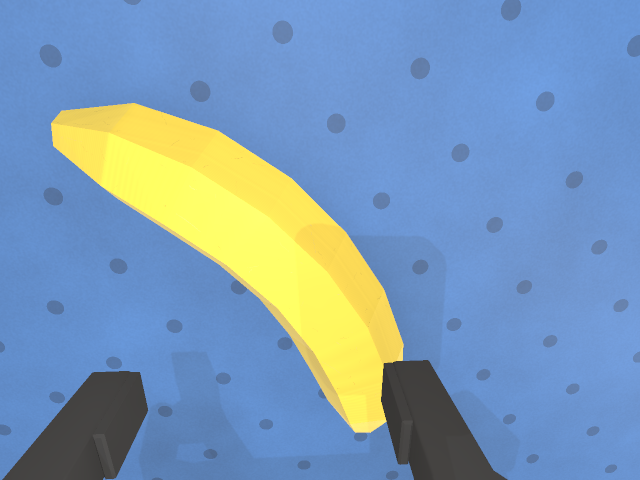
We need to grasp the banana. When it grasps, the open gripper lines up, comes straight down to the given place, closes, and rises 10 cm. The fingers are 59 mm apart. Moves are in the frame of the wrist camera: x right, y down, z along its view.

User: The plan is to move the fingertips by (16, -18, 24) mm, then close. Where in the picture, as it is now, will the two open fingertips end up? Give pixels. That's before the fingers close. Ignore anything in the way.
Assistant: (232, 303) and (420, 297)

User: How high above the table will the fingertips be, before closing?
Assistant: 8 mm

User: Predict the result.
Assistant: It's held firmly, and lifts cleanly.
